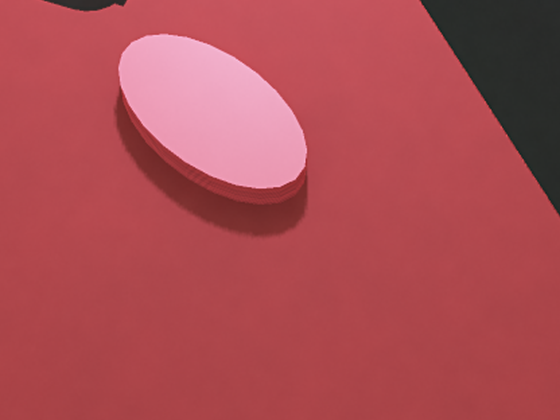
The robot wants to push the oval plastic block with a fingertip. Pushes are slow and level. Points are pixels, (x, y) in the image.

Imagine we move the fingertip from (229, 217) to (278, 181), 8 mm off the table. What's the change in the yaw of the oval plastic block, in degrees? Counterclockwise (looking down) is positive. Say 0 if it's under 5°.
18
